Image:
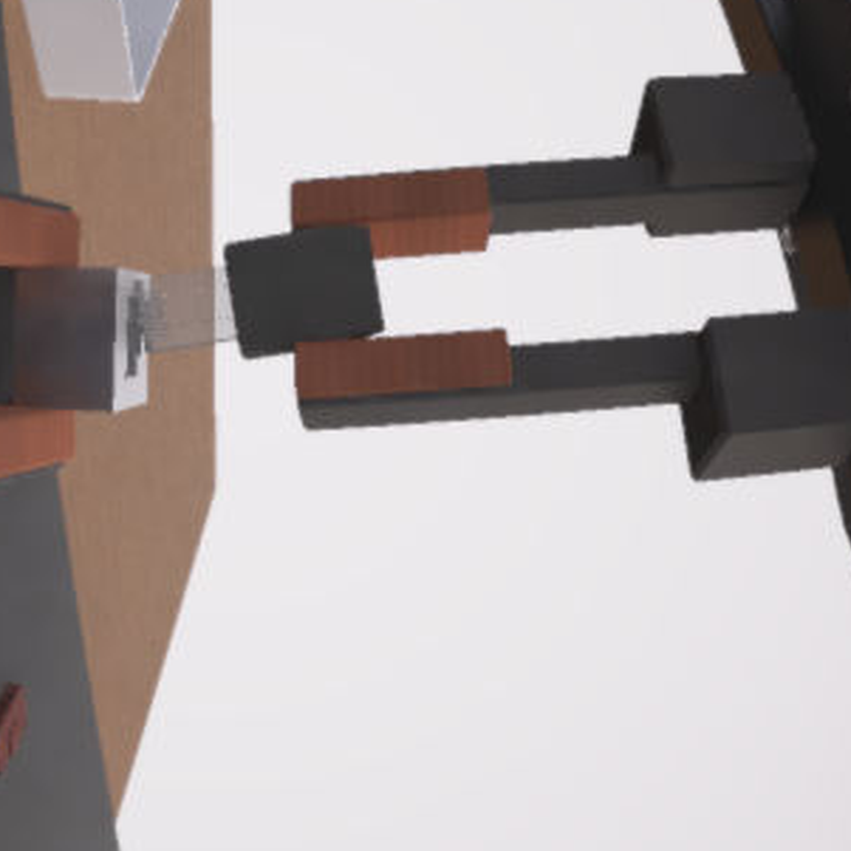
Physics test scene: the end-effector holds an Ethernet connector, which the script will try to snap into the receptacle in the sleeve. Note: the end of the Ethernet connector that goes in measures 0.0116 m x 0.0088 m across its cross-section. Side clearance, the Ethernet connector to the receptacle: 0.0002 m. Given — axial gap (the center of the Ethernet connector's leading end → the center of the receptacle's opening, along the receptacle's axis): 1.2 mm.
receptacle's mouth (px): [132, 339]
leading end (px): [143, 316]
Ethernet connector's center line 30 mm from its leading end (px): [330, 285]
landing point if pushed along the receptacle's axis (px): [136, 315]
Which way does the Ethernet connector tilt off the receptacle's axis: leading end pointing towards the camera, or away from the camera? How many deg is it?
0°
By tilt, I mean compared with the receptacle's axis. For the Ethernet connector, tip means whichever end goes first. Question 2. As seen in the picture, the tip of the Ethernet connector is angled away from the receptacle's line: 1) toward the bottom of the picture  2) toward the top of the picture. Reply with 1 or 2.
1
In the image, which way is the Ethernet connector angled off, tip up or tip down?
Tip down
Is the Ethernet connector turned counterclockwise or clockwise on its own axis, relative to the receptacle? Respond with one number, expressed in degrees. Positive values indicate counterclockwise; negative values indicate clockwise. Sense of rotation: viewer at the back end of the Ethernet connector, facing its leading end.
5
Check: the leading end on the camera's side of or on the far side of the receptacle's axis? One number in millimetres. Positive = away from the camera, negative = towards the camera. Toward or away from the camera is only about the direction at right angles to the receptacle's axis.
1.9
